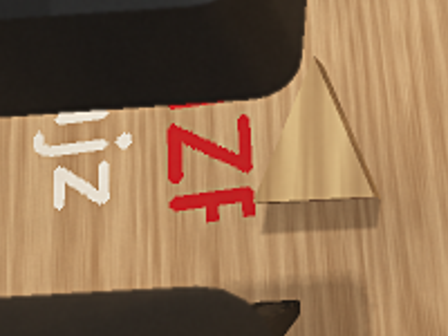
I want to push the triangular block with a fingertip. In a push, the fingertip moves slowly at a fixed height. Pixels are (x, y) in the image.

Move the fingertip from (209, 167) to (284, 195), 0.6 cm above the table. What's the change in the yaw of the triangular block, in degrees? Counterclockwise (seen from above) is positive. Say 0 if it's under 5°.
27
